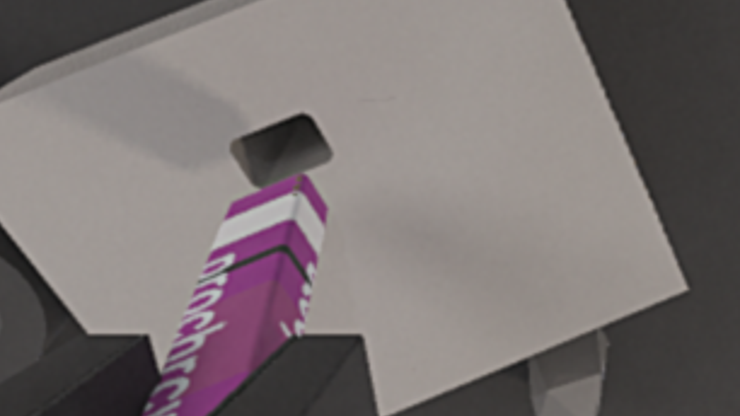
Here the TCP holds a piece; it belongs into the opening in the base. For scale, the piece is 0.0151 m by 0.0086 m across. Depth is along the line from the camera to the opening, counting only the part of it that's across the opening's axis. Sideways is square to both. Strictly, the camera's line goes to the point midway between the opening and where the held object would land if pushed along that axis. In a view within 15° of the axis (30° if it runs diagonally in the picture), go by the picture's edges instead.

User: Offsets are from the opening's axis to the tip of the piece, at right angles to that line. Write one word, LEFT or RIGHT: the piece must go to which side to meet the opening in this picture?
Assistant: LEFT
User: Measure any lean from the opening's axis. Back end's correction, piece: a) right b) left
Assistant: b
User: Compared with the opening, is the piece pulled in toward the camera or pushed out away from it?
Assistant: Pushed out
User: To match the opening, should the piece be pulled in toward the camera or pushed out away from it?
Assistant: Pulled in
